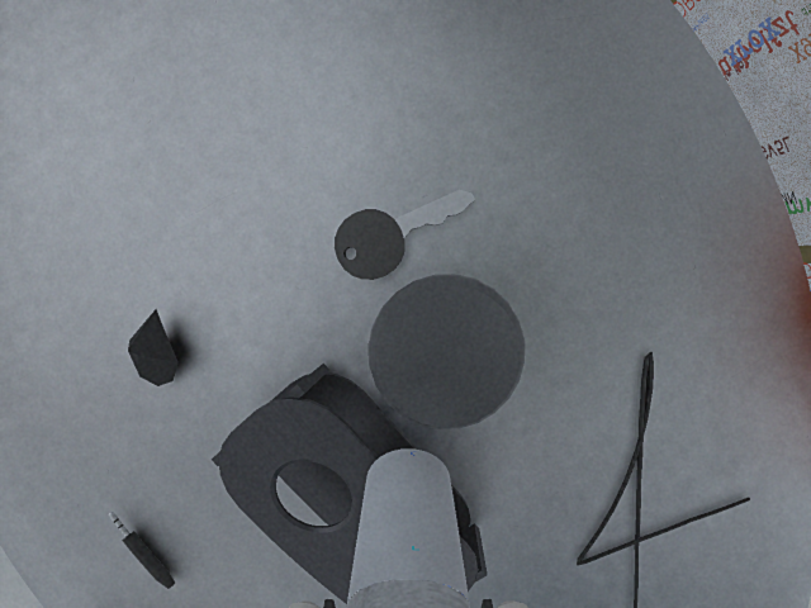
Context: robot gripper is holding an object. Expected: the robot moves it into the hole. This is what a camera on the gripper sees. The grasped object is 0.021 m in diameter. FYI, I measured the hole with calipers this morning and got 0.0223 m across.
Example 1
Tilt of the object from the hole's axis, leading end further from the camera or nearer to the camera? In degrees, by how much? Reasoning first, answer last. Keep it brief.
Leading end at [408, 482]
30 mm back along its center line: [408, 571]
If it were straight, that would be at [399, 558]
The difference has a component of 11.5 px further from the camera
At about 3.82 px/mm, that's 11.5 / 3.82 = 3.0 mm
Its rear end leans asin(3.0 / 30) = 6° that way, so its leading end points nearer to the camera
=> Nearer, 6°

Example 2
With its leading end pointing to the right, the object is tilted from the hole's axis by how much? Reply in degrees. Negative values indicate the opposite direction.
-5

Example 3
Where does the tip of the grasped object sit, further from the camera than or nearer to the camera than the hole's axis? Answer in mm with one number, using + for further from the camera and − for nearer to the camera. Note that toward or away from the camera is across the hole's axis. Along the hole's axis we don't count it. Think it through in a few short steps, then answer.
Leading end at [408, 482], hole at [311, 498]
Gap along the axis ≈ 2.3 mm
Pushed straight in, it lands at [408, 477]
Its miss has a component of 50.4 px nearer to the camera
Scale that way ≈ 3.07 px/mm
Offset = 50.4 / 3.07 = 16.4 mm
=> -16.4

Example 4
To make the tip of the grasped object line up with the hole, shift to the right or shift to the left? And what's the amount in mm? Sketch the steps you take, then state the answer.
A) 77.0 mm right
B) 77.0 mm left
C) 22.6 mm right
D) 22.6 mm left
Leading end at [408, 482], hole at [311, 498]
Gap along the axis ≈ 2.3 mm
Pushed straight in, it lands at [408, 477]
Its miss has a component of 85.7 px to the right
Scale that way ≈ 3.79 px/mm
Offset = 85.7 / 3.79 = 22.6 mm
=> D
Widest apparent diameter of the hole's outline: 81 px
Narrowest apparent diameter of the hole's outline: 62 px
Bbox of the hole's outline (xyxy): [273, 463, 351, 529]
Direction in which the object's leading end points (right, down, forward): [0.01, -0.19, 0.98]
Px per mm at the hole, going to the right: 3.6
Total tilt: 8°
